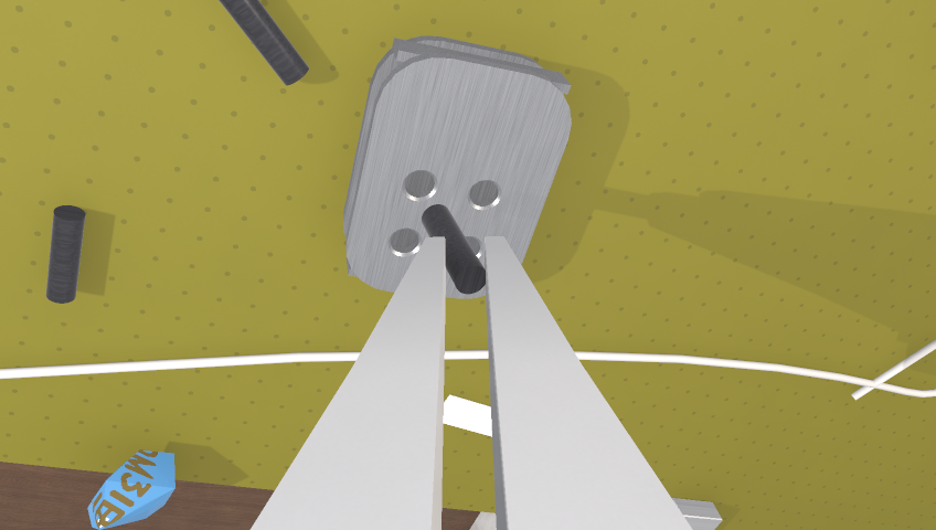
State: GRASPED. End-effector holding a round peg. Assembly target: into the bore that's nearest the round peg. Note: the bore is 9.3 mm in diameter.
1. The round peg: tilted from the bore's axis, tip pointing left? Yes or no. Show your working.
Tip at (436, 217)
30 mm back along its center line: (468, 275)
If it were straight, that would be at (454, 279)
The difference has a component of 14.4 px right
At about 3.92 px/mm, that's 14.4 / 3.92 = 3.7 mm
Its back end leans asin(3.7 / 30) = 7° that way, so its tip points left
So: Yes
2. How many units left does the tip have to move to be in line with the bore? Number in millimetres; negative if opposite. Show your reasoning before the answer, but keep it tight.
Tip at (436, 217), bore at (420, 185)
Gap along the axis ≈ 19.9 mm
Pushed straight in, it lands at (425, 183)
Its miss has a component of 5.8 px right
Scale that way ≈ 3.24 px/mm
Offset = 5.8 / 3.24 = 1.8 mm
So: +1.8
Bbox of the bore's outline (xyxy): [405, 172, 434, 198]
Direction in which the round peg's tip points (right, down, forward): [-0.31, -0.54, 0.78]
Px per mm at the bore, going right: 3.2
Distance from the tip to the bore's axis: 1.8 mm
